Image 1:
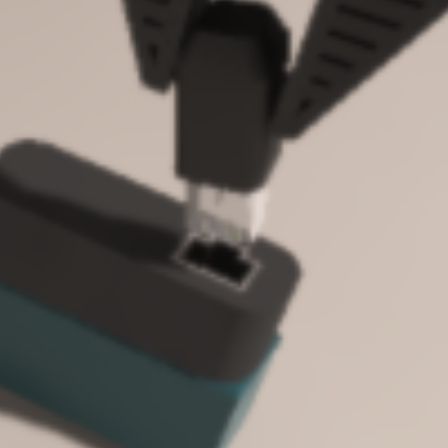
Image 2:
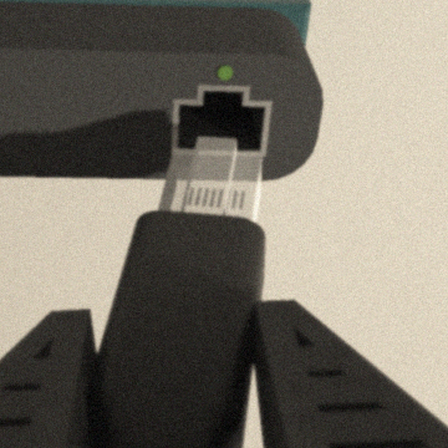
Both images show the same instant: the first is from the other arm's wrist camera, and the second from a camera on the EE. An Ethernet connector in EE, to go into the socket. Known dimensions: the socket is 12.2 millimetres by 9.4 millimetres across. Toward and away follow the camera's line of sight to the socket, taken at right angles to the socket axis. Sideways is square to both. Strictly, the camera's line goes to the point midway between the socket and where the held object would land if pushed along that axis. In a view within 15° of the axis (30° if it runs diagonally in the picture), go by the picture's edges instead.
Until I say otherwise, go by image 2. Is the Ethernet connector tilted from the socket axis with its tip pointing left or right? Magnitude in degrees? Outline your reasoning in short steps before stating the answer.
Tip at (218, 168)
30 mm back along its center line: (180, 351)
If it were straight, that would be at (238, 318)
The difference has a component of 62.7 px left
At about 9.47 px/mm, that's 62.7 / 9.47 = 6.6 mm
Its back end leans asin(6.6 / 30) = 13° that way, so its tip points right
=> Right, 13 degrees

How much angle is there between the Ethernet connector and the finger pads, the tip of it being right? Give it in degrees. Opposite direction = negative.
12

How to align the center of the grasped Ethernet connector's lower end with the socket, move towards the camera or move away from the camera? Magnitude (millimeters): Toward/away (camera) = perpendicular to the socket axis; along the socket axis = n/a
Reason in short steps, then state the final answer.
Image 2: tip at (218, 168), socket at (220, 128)
Image 1: tip at (224, 224), socket at (216, 261)
Let g be the gap along the axis, d the offset away from image 2's camera, and s the offset to the right in image 2
s ≈ -1.1 mm
In image 2 it looks 5.3 mm out along the axis: 0.47 g + 0.88 d + 0.01 s = 5.3
In image 1 it looks 6.4 mm out along the axis: 0.77 g - 0.64 d + 0.01 s = 6.4
Solving: g = 9.2 mm, d = 1.1 mm
=> Towards, 1.1 mm

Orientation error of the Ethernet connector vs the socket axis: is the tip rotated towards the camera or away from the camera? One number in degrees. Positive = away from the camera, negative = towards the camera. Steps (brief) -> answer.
Tip at (218, 168)
30 mm back along its center line: (180, 351)
If it were straight, that would be at (238, 318)
The difference has a component of 32.4 px away from the camera
At about 6.95 px/mm, that's 32.4 / 6.95 = 4.7 mm
Its back end leans asin(4.7 / 30) = 9° that way, so its tip points towards the camera
=> -9

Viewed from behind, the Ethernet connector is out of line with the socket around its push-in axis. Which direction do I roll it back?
Clockwise

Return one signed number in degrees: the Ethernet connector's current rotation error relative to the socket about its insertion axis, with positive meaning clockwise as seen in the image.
-4
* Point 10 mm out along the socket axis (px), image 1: (233, 219)
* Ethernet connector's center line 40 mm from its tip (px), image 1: (233, 45)
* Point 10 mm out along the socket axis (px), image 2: (226, 163)
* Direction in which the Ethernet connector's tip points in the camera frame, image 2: [0.17, -0.72, 0.67]
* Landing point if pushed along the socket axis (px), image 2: (214, 136)
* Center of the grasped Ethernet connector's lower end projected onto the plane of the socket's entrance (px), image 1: (209, 263)
